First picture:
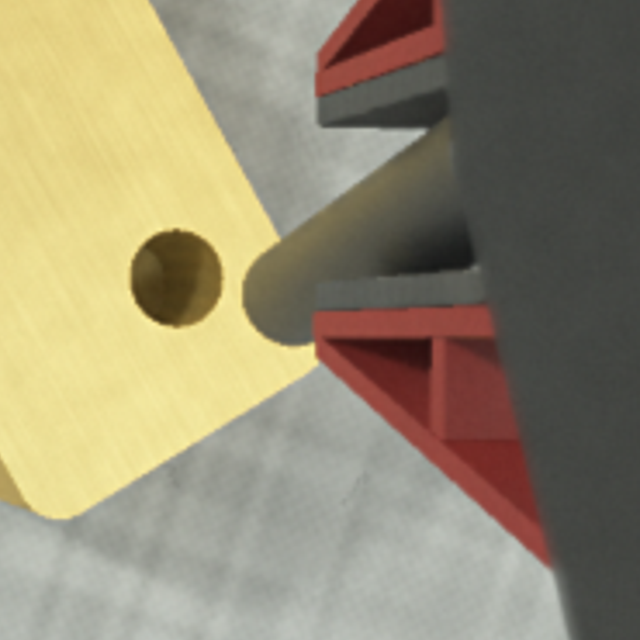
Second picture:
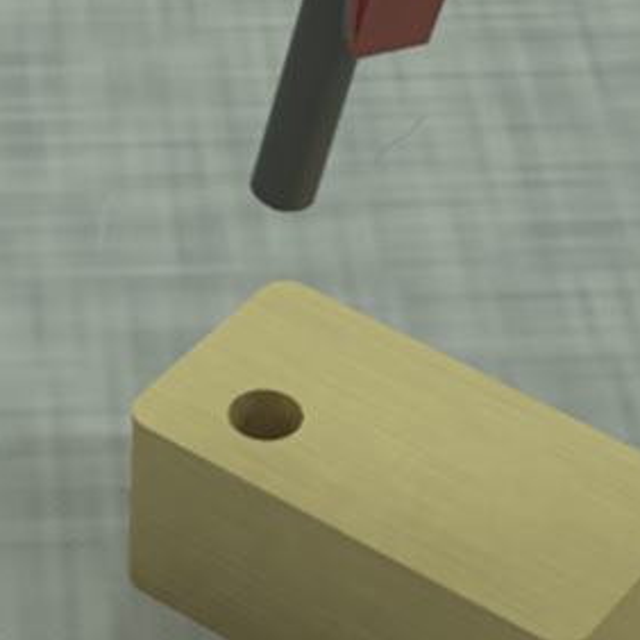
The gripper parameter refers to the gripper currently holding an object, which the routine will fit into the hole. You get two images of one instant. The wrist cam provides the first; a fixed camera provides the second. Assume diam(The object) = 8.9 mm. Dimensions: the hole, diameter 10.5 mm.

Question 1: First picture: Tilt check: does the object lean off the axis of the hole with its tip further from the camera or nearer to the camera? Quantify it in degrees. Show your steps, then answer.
Tip at [289, 297]
30 mm back along its center line: [400, 231]
If it were straight, that would be at [455, 283]
The difference has a component of 46.3 px nearer to the camera
At about 13.53 px/mm, that's 46.3 / 13.53 = 3.4 mm
Its tail end leans asin(3.4 / 30) = 7° that way, so its tip points further from the camera
=> 7° further
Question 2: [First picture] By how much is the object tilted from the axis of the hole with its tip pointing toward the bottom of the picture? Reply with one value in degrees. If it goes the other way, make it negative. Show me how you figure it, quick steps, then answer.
Tip at [289, 297]
30 mm back along its center line: [400, 231]
If it were straight, that would be at [455, 283]
The difference has a component of 57.7 px toward the top of the picture
At about 14.55 px/mm, that's 57.7 / 14.55 = 4.0 mm
Its tail end leans asin(4.0 / 30) = 8° that way, so its tip points toward the bottom of the picture
=> 8
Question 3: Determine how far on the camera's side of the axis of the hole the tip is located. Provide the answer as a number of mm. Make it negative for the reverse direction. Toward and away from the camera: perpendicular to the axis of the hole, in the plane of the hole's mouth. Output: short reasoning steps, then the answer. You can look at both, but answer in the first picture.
The first picture: tip at [289, 297], hole at [176, 278]
The second picture: tip at [281, 195], hole at [265, 414]
Let g be the gap along the axis, d the offset away from the first picture's camera, and s the offset downward in the first picture
s ≈ 3.0 mm
In the first picture it looks 9.2 mm out along the axis: 0.32 g + 0.95 d - 0.02 s = 9.2
In the second picture it looks 28.7 mm out along the axis: 0.73 g - 0.37 d + 0.57 s = 28.7
Solving: g = 35.8 mm, d = -2.3 mm
=> 2.3
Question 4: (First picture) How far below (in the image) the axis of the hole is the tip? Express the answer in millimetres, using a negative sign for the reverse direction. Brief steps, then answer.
Tip at [289, 297], hole at [176, 278]
Gap along the axis ≈ 35.7 mm
Pushed straight in, it lands at [160, 308]
Its miss has a component of 28.2 px toward the bottom of the picture
Scale that way ≈ 9.47 px/mm
Offset = 28.2 / 9.47 = 3.0 mm
=> 3.0
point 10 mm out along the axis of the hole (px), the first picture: [208, 274]
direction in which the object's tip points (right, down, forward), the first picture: [-0.06, 0.14, 0.99]
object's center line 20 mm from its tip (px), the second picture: [315, 78]
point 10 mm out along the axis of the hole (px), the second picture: [269, 360]
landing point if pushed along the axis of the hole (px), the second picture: [267, 396]
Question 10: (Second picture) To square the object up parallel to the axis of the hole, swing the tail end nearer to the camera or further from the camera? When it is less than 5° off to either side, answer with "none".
none
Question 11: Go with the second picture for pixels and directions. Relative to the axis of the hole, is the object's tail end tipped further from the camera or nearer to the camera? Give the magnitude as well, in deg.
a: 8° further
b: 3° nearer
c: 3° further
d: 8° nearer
b
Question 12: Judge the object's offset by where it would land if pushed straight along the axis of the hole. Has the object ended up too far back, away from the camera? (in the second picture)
Yes
